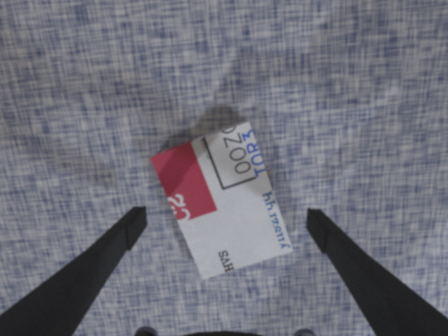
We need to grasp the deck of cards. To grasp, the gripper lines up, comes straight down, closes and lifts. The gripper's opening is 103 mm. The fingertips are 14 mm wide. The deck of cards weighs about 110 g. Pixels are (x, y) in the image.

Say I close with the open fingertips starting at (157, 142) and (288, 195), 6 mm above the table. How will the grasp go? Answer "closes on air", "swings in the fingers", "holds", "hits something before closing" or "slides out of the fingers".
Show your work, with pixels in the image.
Way in: clear.
The fingers overlap it by 14 mm from their tips.
They meet a corner or a slope.
That's too steep for friction to hold.
Answer: slides out of the fingers
